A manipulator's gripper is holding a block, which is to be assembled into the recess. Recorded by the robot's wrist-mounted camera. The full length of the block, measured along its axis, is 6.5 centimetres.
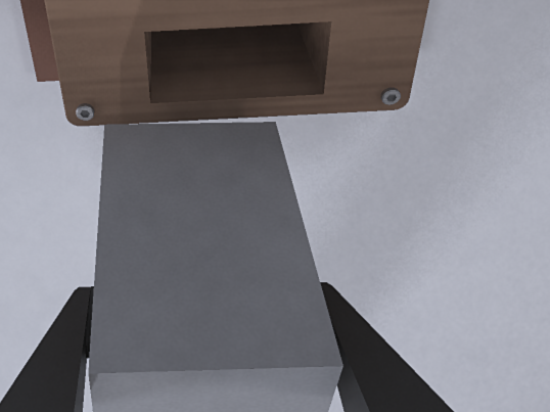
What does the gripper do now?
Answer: Turn the block 4° anticlockwise, as seen from its back end. Shift the block 1.47 cm to the right and 2.04 cm toward the viewer. Then guide it straight in.
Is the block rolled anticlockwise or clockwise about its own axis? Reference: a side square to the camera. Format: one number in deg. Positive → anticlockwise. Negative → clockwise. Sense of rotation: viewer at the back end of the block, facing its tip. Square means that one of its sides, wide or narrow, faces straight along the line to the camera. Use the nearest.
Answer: -6
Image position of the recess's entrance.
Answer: [237, 64]
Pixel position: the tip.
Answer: [189, 152]
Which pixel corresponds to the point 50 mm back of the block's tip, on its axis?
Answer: [206, 323]
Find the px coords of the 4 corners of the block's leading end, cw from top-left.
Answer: [104, 124], [275, 121], [267, 177], [108, 180]
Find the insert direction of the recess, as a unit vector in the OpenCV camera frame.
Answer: [-0.01, -0.58, 0.82]
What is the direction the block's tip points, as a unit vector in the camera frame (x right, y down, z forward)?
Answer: [-0.04, -0.60, 0.80]
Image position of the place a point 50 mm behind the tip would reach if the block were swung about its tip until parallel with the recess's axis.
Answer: [199, 319]
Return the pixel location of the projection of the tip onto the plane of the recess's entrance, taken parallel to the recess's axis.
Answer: [188, 134]
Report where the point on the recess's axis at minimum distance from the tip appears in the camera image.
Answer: [240, 80]
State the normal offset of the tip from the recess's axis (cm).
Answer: 2.52 cm
